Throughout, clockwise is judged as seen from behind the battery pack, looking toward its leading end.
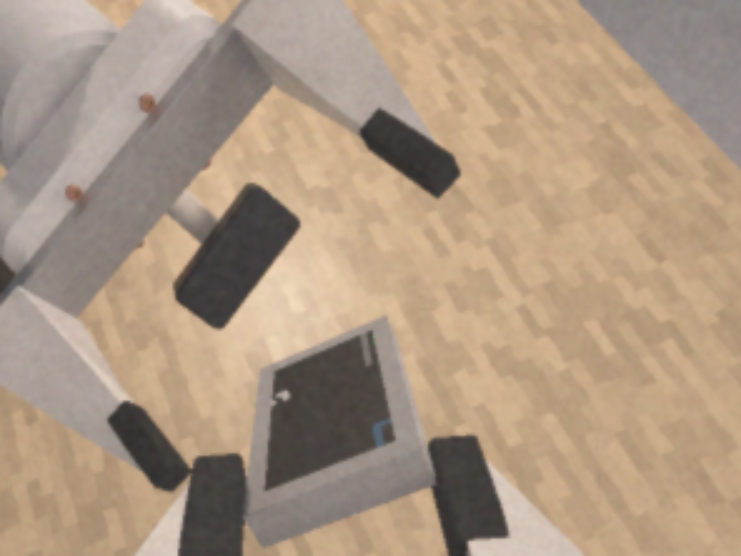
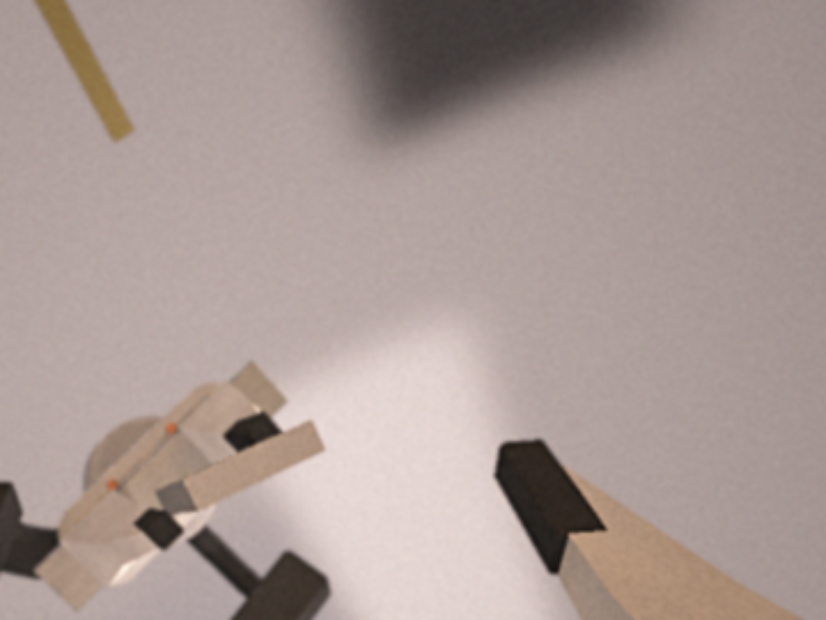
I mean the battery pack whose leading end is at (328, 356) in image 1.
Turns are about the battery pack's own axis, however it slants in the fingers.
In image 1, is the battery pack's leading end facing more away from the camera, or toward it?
away
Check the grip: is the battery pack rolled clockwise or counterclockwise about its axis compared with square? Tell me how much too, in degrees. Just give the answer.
counterclockwise, 19.8°
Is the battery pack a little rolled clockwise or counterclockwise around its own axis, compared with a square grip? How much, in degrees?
counterclockwise, 19.8°
